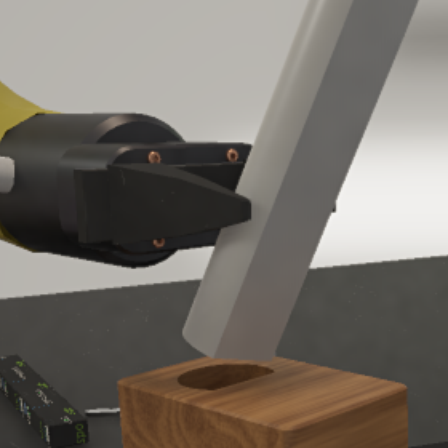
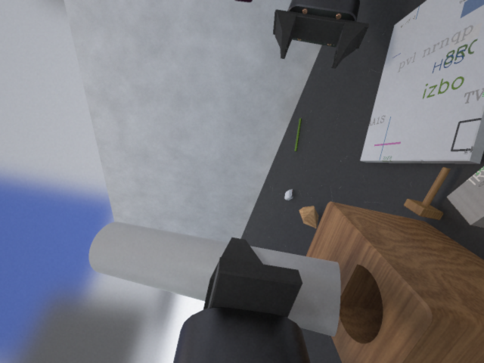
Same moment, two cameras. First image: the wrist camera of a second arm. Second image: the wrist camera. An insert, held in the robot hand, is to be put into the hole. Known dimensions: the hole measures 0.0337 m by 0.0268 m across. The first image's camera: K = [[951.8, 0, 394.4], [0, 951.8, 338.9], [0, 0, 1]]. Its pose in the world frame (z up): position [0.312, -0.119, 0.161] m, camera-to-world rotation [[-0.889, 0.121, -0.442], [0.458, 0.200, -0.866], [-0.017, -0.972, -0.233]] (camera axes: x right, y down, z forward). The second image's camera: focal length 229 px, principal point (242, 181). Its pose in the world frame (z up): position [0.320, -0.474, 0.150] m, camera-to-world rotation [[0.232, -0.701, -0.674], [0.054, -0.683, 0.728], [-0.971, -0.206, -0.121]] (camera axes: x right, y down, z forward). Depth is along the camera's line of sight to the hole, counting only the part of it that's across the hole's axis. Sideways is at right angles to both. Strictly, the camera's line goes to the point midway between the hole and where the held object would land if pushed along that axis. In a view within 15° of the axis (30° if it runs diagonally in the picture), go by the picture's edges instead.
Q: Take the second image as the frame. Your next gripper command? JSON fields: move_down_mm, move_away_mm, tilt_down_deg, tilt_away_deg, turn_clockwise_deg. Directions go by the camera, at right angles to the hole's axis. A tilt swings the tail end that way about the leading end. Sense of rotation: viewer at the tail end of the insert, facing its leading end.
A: {"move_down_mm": 0.2, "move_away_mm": -1.0, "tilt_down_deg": 4, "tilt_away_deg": -24, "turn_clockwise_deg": -2}
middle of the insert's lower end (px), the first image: (227, 347)
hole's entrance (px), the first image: (226, 376)
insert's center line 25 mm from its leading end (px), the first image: (253, 281)
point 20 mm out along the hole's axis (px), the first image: (223, 320)
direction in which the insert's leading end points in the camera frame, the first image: [-0.39, 0.88, 0.25]
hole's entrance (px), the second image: (356, 300)
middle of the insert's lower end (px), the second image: (335, 297)
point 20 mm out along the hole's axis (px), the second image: (317, 294)
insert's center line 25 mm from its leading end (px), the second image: (282, 285)
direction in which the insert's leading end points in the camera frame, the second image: [0.95, 0.10, -0.28]
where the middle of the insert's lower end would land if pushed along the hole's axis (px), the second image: (355, 300)
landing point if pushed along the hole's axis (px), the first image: (229, 376)
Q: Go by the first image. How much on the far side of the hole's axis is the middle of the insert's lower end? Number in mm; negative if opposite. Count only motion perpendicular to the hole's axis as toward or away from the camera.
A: 0
